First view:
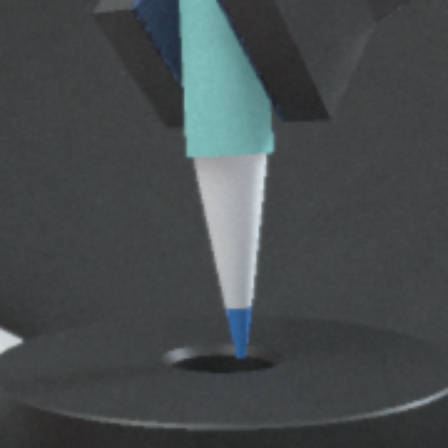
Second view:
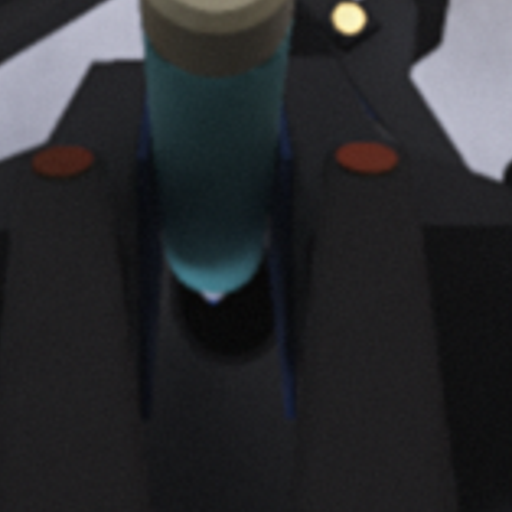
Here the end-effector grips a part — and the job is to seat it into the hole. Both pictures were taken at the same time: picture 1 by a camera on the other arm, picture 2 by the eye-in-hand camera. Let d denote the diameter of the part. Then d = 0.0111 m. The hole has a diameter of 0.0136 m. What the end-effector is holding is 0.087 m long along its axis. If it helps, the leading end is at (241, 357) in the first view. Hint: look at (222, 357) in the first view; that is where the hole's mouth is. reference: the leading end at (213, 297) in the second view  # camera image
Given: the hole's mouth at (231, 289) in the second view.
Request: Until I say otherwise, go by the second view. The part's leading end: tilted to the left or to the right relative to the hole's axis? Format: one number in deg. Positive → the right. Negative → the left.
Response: -1
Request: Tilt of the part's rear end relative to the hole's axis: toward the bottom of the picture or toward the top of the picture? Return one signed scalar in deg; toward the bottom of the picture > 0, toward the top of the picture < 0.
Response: -5
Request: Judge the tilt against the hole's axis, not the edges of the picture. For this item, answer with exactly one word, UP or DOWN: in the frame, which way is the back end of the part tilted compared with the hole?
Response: UP
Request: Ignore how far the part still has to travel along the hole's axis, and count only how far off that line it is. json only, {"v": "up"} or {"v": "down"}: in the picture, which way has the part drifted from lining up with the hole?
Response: {"v": "down"}
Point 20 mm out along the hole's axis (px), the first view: (222, 198)
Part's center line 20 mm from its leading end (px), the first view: (232, 198)
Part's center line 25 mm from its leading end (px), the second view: (214, 235)
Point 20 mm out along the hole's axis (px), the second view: (231, 257)
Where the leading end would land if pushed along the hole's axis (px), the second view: (213, 297)
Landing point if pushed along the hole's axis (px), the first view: (241, 358)
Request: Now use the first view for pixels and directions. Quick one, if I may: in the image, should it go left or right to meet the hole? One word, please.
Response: left
